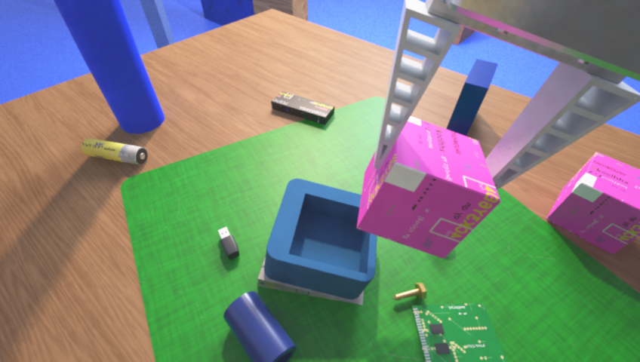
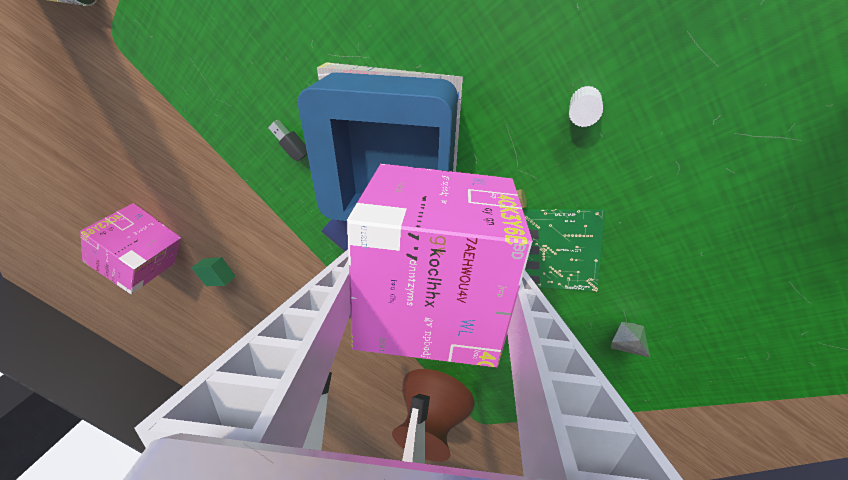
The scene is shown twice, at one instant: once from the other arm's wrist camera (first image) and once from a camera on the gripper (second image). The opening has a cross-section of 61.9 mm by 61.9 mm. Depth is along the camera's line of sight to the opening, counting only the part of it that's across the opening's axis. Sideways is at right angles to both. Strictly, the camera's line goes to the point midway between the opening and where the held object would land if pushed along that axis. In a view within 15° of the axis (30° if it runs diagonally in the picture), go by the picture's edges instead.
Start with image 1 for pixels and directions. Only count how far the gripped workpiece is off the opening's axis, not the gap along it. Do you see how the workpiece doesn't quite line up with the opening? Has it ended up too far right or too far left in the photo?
It's ended up too far right.
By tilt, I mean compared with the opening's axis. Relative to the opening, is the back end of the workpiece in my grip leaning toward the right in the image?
Yes
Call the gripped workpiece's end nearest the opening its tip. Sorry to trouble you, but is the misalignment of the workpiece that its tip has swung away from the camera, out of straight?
No
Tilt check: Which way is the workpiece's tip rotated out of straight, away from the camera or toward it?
The tip is rotated 7° toward the camera.
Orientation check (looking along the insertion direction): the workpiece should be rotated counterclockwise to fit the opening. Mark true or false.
True
